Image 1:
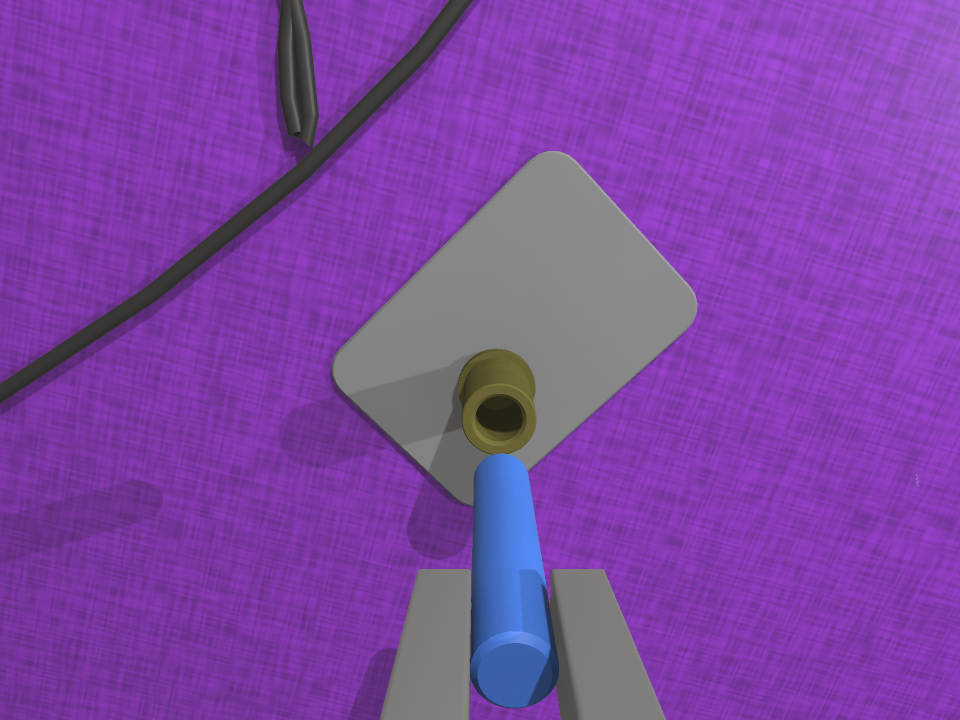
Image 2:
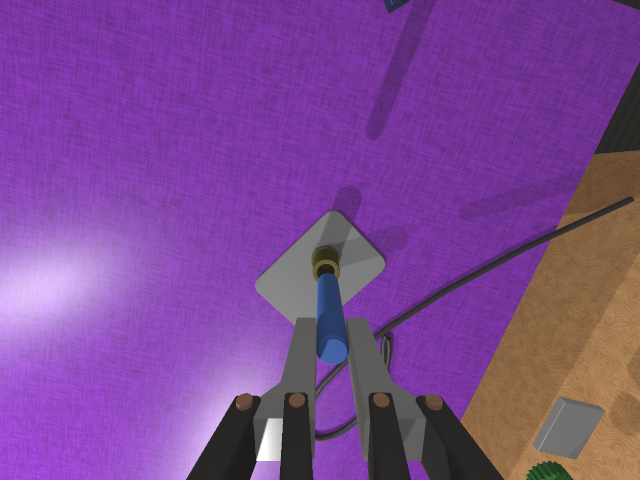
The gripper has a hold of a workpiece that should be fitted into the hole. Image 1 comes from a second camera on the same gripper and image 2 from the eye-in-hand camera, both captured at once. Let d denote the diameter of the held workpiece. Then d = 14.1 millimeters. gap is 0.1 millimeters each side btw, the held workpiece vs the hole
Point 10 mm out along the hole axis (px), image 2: (326, 277)
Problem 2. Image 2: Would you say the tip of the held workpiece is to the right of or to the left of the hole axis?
Right
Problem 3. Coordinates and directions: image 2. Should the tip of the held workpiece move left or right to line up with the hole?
Left
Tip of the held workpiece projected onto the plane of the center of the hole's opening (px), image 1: (498, 434)
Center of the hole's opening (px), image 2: (326, 272)
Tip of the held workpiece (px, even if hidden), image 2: (327, 282)
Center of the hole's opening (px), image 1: (499, 420)
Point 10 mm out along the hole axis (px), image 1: (499, 431)
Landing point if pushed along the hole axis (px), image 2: (326, 267)
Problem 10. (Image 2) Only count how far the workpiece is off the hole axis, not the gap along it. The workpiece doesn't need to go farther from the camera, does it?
Yes, it does.
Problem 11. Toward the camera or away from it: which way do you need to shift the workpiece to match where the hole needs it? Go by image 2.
Away
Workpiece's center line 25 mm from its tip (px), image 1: (504, 522)
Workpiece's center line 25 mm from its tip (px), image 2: (329, 297)
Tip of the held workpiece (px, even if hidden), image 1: (501, 477)
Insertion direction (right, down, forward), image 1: [0.00, -0.25, 0.97]
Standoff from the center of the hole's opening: 31.7 mm
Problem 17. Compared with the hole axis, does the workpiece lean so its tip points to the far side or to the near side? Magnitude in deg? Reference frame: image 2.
0°
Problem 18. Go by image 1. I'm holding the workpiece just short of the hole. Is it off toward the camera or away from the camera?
It's off away from the camera.
